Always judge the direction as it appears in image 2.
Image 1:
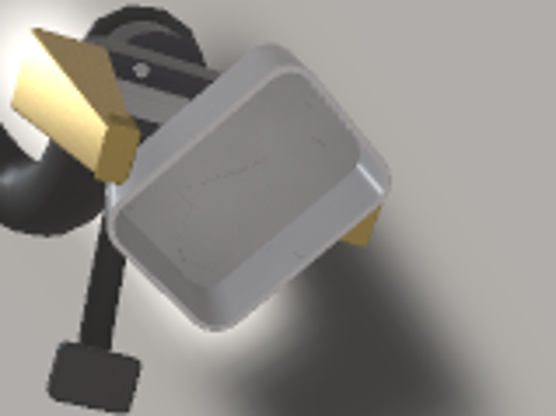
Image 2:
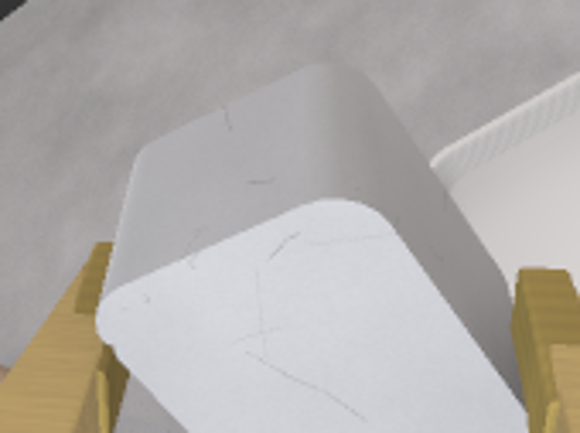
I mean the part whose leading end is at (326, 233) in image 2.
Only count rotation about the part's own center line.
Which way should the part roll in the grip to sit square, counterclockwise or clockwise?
Clockwise
